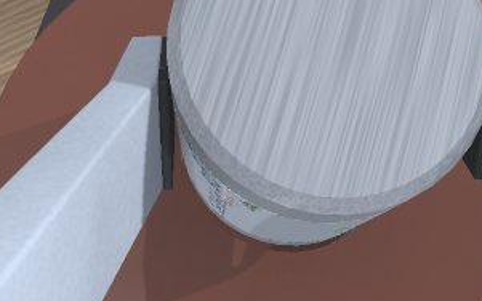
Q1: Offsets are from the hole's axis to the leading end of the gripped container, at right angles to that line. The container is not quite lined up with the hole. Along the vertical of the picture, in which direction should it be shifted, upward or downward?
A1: Upward

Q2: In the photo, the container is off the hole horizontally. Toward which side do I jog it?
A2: The right side

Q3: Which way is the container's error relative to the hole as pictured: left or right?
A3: Left

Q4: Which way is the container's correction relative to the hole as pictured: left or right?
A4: Right
